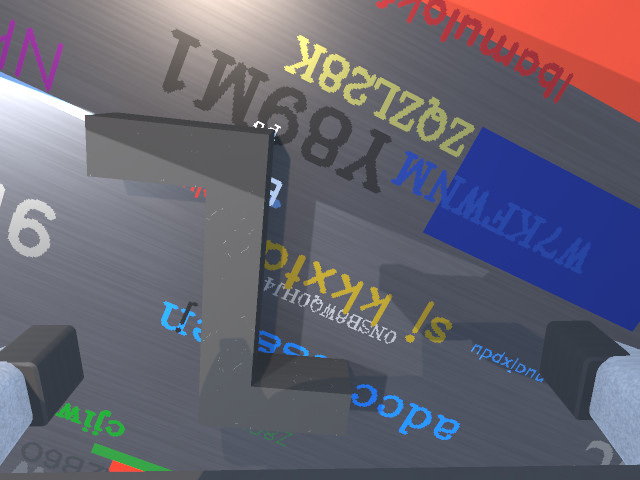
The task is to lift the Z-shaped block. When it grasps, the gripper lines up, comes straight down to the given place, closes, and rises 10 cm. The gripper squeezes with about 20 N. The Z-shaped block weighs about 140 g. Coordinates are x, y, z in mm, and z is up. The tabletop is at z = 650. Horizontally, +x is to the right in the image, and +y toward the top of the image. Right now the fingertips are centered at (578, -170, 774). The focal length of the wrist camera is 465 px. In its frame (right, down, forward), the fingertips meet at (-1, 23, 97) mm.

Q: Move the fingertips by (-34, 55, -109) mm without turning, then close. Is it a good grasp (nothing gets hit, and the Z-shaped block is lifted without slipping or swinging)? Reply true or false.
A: false

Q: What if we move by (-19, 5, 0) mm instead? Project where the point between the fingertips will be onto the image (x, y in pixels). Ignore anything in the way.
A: (219, 329)

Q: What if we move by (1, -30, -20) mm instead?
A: (318, 409)

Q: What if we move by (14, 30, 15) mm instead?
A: (401, 230)

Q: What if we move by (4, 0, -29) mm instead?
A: (329, 293)
